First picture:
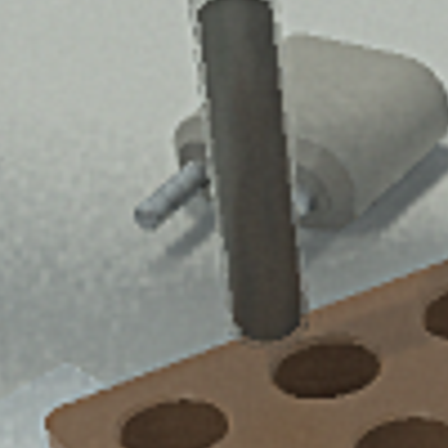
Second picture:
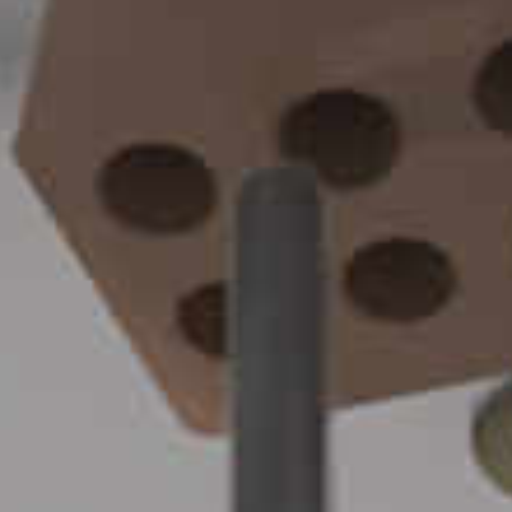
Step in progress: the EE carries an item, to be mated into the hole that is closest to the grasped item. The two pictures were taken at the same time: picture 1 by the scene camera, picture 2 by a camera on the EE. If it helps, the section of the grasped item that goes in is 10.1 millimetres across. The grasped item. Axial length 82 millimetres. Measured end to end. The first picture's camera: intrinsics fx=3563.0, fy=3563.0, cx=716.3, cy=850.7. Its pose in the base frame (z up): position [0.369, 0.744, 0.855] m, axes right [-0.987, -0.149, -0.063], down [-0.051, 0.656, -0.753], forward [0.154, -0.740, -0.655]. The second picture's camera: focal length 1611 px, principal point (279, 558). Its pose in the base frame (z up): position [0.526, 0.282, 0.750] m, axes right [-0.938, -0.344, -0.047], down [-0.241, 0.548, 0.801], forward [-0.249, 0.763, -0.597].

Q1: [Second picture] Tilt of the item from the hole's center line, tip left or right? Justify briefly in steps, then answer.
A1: Tip at (279, 188)
30 mm back along its center line: (279, 429)
If it were straight, that would be at (263, 404)
The difference has a component of 16.3 px right
At about 10.76 px/mm, that's 16.3 / 10.76 = 1.5 mm
Its rear end leans asin(1.5 / 30) = 3° that way, so its tip points left
So: Left
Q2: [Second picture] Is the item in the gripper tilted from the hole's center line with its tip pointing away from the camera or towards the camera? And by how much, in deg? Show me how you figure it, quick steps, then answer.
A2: Tip at (279, 188)
30 mm back along its center line: (279, 429)
If it were straight, that would be at (263, 404)
The difference has a component of 25.7 px away from the camera
At about 7.18 px/mm, that's 25.7 / 7.18 = 3.6 mm
Its rear end leans asin(3.6 / 30) = 7° that way, so its tip points towards the camera
So: Towards, 7 degrees
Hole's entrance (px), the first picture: (326, 366)
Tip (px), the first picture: (269, 327)
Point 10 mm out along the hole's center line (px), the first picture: (315, 297)
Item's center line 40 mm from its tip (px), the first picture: (239, 51)
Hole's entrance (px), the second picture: (340, 145)
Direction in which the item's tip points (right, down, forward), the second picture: [0.00, -0.87, 0.50]
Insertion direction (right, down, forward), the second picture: [0.05, -0.80, 0.60]
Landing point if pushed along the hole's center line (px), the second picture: (282, 144)
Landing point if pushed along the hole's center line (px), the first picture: (277, 374)
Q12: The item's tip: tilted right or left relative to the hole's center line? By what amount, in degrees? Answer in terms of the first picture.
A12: Left, 3 degrees
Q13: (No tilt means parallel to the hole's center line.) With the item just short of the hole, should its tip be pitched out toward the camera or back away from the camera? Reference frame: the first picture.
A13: Out toward the camera
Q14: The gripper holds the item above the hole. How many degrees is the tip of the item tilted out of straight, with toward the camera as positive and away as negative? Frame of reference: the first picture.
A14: -7°
